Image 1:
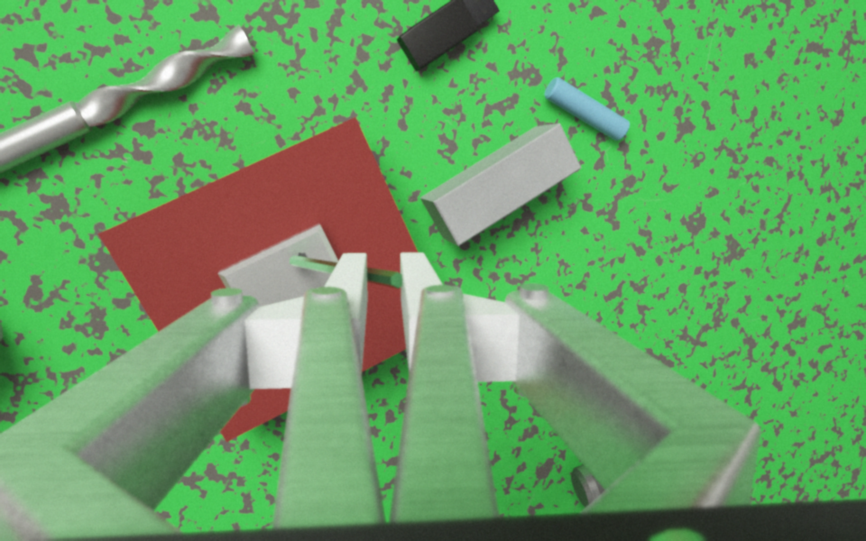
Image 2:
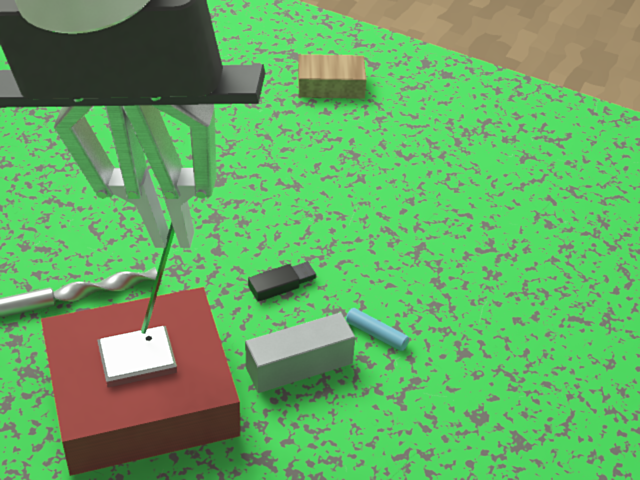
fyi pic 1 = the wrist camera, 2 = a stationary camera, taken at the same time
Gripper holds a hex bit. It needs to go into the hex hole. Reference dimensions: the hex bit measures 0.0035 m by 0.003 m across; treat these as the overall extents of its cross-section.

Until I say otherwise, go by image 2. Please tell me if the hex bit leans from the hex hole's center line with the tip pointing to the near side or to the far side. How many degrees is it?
1° to the near side
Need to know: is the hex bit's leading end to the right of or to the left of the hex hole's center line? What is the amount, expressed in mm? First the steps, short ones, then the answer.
Tip at (143, 332), hex hole at (148, 338)
Gap along the axis ≈ 3.9 mm
Pushed straight in, it lands at (144, 337)
Its miss has a component of 4.7 px left
Scale that way ≈ 1.89 px/mm
Offset = 4.7 / 1.89 = 2.5 mm
=> 2.5 mm left
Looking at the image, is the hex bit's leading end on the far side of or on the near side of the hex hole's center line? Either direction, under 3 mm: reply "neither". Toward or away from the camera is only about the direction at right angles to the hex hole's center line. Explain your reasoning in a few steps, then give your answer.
Tip at (143, 332), hex hole at (148, 338)
Gap along the axis ≈ 3.9 mm
Pushed straight in, it lands at (144, 337)
Its miss has a component of 1.5 px to the far side
Scale that way ≈ 1.43 px/mm
Offset = 1.5 / 1.43 = 1.0 mm
=> neither
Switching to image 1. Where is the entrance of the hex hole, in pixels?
(301, 259)
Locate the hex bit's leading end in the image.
(293, 260)
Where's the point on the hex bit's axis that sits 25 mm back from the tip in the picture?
(315, 264)
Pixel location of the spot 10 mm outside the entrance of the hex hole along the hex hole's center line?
(302, 264)
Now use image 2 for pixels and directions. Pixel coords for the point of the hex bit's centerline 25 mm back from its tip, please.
(152, 300)
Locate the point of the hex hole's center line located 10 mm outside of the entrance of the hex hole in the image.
(147, 326)
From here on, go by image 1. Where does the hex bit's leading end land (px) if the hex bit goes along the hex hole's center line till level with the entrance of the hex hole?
(293, 258)
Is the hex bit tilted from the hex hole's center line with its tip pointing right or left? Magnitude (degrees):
14° left
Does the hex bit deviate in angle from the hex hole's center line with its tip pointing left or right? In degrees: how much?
14° left
